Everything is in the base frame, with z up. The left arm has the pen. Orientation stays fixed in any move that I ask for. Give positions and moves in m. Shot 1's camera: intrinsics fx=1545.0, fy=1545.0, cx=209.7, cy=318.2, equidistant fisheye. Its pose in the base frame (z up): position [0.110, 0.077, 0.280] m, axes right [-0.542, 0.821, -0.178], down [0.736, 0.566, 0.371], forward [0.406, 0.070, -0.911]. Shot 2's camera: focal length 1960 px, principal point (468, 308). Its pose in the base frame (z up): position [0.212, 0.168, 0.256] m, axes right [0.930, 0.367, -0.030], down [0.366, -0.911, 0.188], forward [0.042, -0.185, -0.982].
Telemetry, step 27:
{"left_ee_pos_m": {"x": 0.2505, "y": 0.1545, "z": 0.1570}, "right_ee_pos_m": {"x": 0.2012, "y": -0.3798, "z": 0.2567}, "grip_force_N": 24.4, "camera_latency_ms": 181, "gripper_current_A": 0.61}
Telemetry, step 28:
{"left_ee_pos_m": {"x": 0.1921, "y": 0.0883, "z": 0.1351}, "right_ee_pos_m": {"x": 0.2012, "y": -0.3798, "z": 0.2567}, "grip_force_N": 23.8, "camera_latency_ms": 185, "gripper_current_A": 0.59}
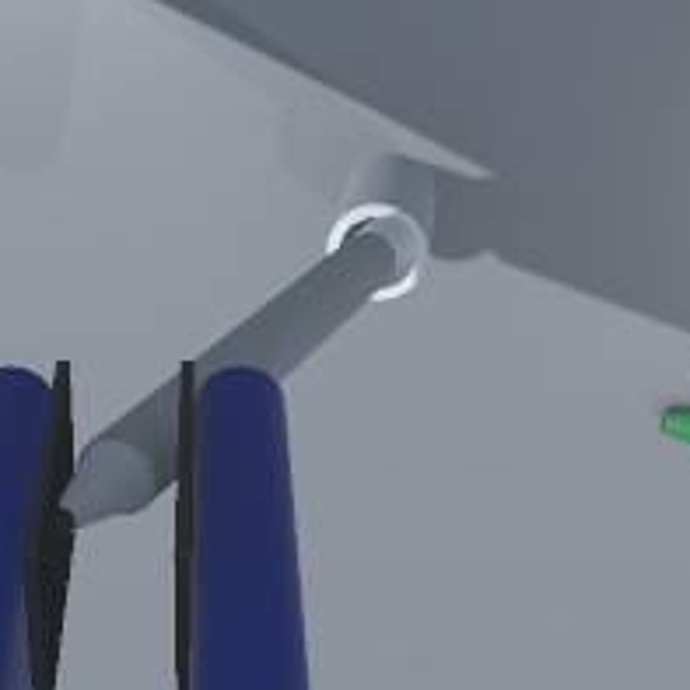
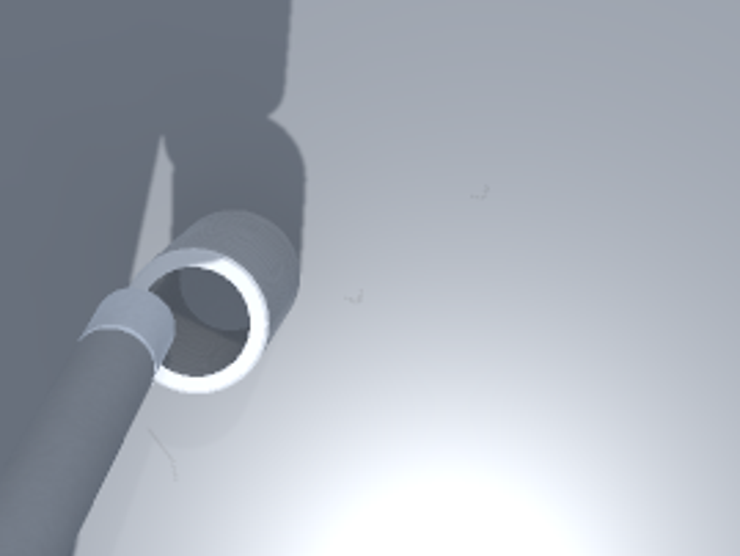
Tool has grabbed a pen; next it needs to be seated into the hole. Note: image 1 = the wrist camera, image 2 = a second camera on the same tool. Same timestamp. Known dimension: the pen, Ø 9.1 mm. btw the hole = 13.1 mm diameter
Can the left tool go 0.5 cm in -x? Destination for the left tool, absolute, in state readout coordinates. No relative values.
{"x": 0.1871, "y": 0.0883, "z": 0.1351}
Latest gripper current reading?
0.59 A
